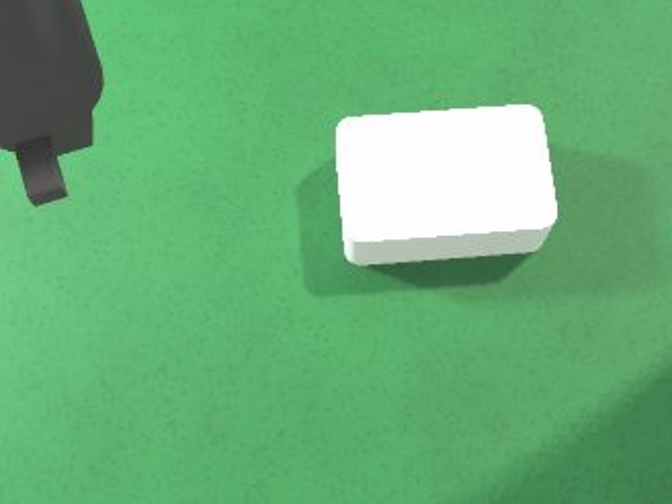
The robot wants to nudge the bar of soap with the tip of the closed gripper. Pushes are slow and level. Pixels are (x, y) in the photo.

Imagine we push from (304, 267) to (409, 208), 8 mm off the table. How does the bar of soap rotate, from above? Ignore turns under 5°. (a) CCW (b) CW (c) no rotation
c
